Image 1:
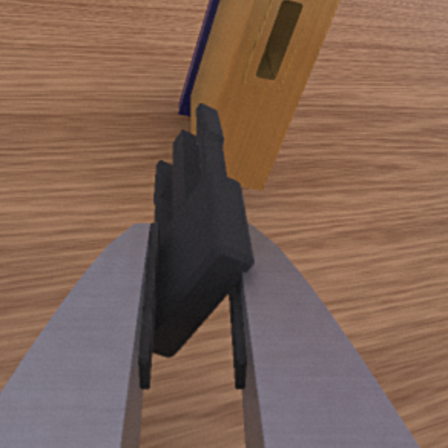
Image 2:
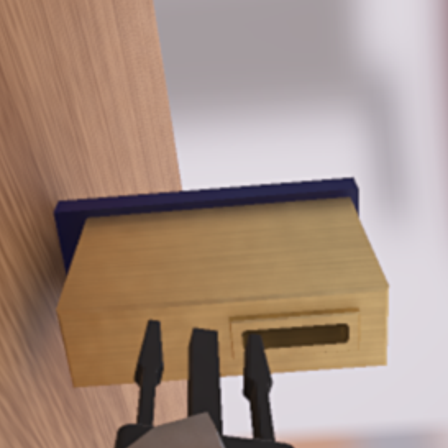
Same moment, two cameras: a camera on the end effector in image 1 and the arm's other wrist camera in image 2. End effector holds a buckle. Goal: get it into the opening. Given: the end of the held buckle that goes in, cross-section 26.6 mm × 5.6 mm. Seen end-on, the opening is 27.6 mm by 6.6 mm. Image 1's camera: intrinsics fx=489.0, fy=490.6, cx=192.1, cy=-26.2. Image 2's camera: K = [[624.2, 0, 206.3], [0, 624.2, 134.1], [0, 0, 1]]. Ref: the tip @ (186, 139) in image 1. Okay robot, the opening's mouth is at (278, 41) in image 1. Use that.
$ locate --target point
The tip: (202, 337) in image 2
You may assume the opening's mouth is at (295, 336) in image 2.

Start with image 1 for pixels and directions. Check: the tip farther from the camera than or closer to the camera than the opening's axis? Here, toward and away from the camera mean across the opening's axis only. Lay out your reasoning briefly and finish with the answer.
Image 1: tip at (186, 139), opening at (278, 41)
Image 2: tip at (202, 337), opening at (295, 336)
Let g be the gap along the axis, d the offset away from image 1's camera, and s the offset to the right in image 1
s ≈ -30.0 mm
In image 1 it looks 17.1 mm out along the axis: 0.53 g + 0.84 d + 0.16 s = 17.1
In image 2 it looks -18.9 mm across the axis (right is positive): -0.96 d + 0.29 s = -18.9
Solving: g = 24.5 mm, d = 10.6 mm
=> farther

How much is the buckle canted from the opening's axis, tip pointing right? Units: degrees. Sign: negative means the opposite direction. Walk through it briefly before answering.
Tip at (186, 139)
30 mm back along its center line: (191, 237)
If it were straight, that would be at (185, 237)
The difference has a component of 5.3 px right
At about 4.72 px/mm, that's 5.3 / 4.72 = 1.1 mm
Its back end leans asin(1.1 / 30) = 2° that way, so its tip points left
=> -2

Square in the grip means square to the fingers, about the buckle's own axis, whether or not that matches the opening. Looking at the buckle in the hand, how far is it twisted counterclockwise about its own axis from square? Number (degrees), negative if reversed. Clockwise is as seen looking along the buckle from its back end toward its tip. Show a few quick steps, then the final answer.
Across its tip, its midline runs from (177, 135) to (195, 143)
Square in the fingers, that would run from (175, 139) to (196, 138)
So it's rolled about 31° clockwise
=> -31

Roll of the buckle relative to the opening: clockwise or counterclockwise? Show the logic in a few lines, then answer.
Across its tip, its midline runs from (177, 135) to (195, 143)
Matched to the opening, that would run from (176, 137) to (196, 140)
So it's rolled about 16° clockwise
=> clockwise
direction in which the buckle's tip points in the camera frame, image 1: [-0.05, -0.37, 0.93]
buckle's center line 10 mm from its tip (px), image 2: (203, 374)
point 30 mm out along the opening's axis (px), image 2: (314, 433)
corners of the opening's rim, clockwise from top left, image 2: (241, 330), (349, 322), (349, 343), (242, 350)
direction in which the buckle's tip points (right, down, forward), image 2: [-0.02, -0.42, 0.91]
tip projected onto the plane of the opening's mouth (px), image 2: (203, 268)
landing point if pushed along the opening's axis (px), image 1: (186, 84)
